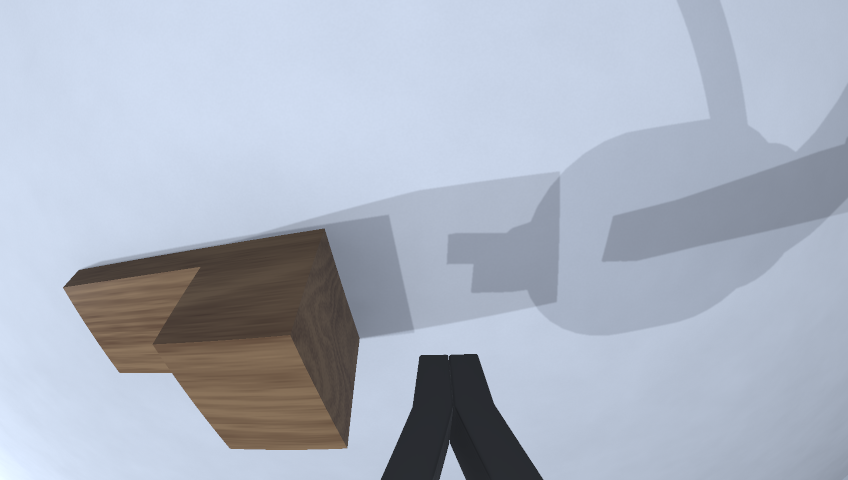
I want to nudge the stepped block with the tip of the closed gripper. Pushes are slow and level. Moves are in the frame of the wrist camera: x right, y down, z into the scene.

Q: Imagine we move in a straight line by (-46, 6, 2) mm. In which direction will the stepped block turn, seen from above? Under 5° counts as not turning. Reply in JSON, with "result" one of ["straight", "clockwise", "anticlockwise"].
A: {"result": "straight"}

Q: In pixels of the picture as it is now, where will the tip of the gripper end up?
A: (290, 389)

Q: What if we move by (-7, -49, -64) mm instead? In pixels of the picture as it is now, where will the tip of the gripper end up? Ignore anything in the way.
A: (416, 146)

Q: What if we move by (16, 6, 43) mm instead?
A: (483, 357)

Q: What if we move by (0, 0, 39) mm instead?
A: (441, 344)

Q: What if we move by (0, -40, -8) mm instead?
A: (449, 231)

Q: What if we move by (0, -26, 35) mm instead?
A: (442, 273)

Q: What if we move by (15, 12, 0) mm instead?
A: (497, 414)

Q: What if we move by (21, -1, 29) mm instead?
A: (503, 347)

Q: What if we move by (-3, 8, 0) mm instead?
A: (437, 403)
